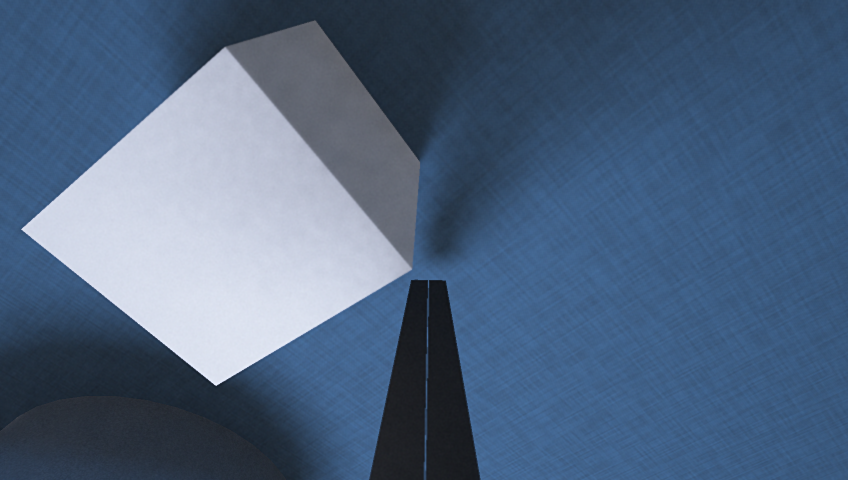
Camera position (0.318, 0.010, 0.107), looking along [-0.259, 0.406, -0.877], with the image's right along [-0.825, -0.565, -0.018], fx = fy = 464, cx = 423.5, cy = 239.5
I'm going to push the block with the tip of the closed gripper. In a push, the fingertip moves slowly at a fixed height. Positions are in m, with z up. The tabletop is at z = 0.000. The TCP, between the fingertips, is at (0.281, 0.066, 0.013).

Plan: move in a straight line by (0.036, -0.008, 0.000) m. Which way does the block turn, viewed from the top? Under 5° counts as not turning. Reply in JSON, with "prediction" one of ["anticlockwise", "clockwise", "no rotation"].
{"prediction": "no rotation"}
